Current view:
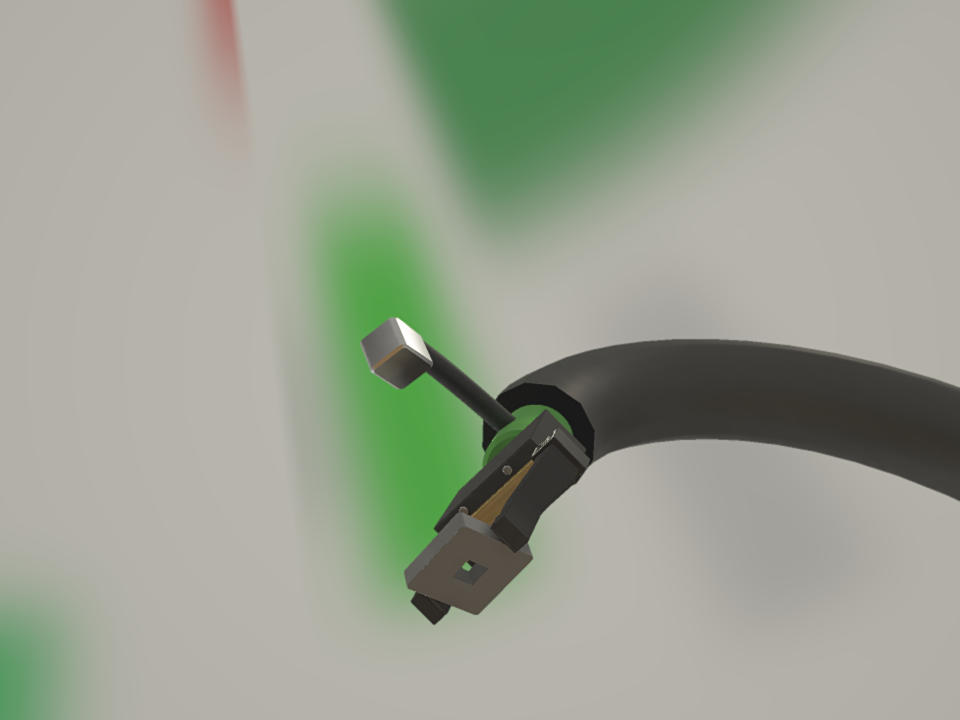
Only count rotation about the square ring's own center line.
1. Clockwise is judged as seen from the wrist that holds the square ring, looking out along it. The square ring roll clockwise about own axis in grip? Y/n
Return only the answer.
Yes
